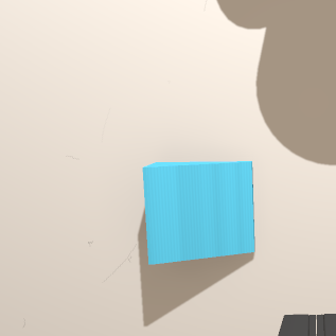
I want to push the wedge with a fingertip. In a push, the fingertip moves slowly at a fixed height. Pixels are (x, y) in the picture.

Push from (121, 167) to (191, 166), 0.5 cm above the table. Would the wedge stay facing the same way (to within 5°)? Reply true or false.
false
